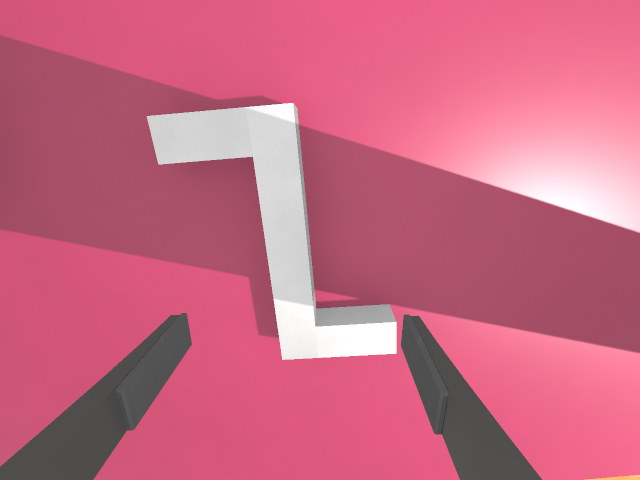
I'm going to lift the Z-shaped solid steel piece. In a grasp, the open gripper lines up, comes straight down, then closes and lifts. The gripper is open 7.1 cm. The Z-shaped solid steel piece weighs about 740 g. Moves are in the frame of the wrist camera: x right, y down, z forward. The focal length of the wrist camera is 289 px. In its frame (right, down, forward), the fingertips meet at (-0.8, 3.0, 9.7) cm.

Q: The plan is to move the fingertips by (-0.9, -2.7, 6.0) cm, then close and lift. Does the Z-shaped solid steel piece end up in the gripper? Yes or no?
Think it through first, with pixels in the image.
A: Open fingertips: (223, 245) and (354, 245)
Their height above the table: 1.3 cm
Way in: clear.
The fingers overlap it by 0.6 cm from their tips.
Width at the pads: 2.1 cm
Once gripped, the pads press on it head-on.
Weight: about 740 g
Center of mass: (289, 243), 0.0 cm horizontally from the middle of where it's gripped
The pads can hold that.
Answer: Yes

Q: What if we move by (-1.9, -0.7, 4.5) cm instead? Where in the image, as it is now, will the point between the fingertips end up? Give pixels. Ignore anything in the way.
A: (264, 287)

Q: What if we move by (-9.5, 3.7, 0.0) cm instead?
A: (12, 439)
